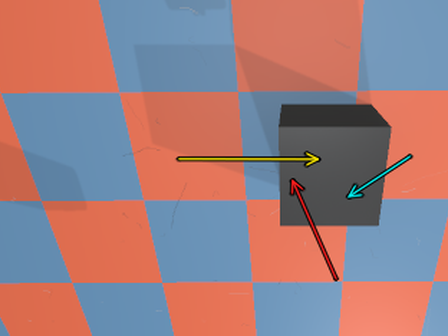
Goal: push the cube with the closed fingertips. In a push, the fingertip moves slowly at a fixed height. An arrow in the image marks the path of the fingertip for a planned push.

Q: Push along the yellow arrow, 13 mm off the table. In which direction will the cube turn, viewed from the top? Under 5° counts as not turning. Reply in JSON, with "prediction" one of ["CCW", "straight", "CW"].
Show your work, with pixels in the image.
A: The push goes from [178, 158] to [317, 159].
In the image, it goes mostly right.
The center of mass is at [327, 162].
The push's line passes through the center of mass.
Pushing right, through the center of mass, slides it with almost no turn.
Answer: {"prediction": "straight"}
